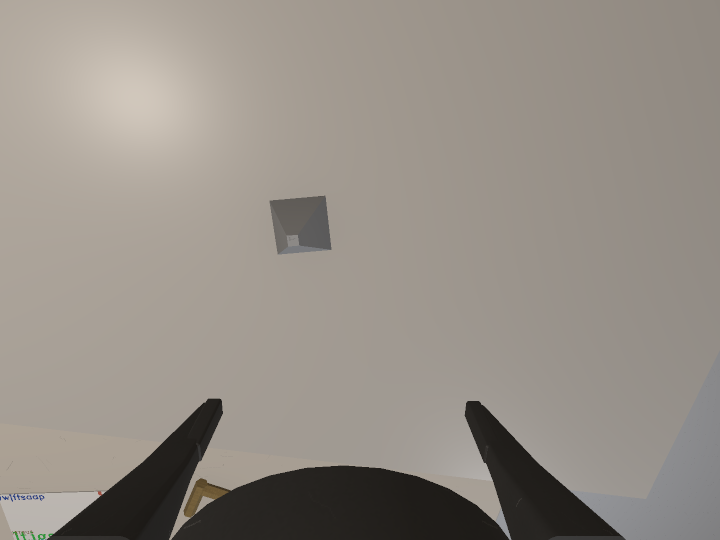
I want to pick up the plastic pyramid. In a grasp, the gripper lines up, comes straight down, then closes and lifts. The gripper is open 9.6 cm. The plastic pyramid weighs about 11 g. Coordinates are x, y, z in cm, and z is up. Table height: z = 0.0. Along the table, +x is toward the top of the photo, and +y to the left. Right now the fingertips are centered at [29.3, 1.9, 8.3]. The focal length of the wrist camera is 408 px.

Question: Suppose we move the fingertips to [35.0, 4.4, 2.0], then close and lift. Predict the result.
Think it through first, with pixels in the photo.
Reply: Open fingertips: [198, 229] and [392, 233]
Their height above the table: 2.0 cm
Way in: clear.
The fingers overlap it by 1.3 cm from their tips.
Width at the pads: 1.4 cm
Once gripped, the pads press on it about 20° from head-on.
Weight: about 11 g
Center of mass: [298, 229], 0.2 cm horizontally from the middle of where it's gripped
The pads can hold that.
Answer: It's held firmly, and lifts cleanly.

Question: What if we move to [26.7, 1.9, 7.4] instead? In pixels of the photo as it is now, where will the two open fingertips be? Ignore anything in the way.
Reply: [234, 445] and [455, 446]

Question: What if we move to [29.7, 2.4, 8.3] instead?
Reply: [209, 397] and [454, 399]

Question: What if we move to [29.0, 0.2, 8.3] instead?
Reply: [266, 413] and [505, 415]

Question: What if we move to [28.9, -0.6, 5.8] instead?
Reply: [296, 379] and [504, 381]

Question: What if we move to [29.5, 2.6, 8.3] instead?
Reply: [205, 401] and [449, 404]

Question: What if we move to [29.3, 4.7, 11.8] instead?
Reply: [98, 479] and [407, 480]

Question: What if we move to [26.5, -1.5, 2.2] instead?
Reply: [322, 379] and [492, 381]

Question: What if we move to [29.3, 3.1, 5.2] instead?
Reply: [216, 364] and [422, 367]
